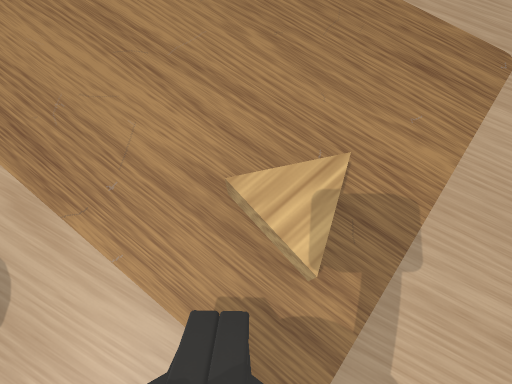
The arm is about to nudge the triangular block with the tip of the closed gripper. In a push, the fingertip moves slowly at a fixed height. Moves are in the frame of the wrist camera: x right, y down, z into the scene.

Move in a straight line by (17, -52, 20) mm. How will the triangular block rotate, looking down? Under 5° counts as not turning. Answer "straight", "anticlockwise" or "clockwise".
clockwise
